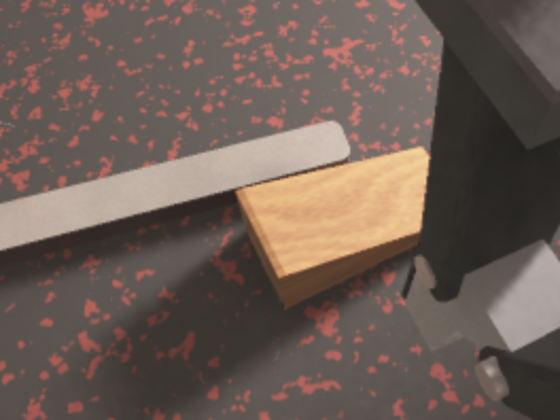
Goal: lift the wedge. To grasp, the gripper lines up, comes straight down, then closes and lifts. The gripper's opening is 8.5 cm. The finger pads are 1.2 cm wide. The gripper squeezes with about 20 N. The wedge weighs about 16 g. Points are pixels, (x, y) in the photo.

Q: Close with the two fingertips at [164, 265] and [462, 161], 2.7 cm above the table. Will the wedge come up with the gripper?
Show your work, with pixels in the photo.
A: Way in: clear.
Between the pads: nothing. They close 0.2 cm short of it.
Answer: No.
